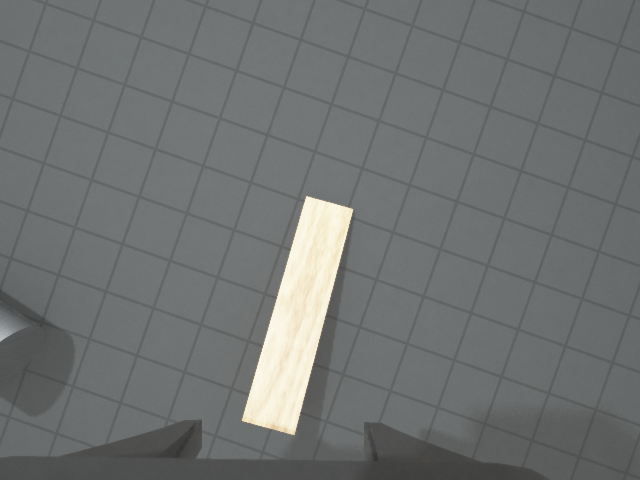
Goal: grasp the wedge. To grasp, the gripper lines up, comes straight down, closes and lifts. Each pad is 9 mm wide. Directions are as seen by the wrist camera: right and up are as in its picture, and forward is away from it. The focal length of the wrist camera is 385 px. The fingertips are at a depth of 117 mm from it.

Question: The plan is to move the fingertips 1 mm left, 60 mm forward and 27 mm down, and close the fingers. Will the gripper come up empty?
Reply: Yes.
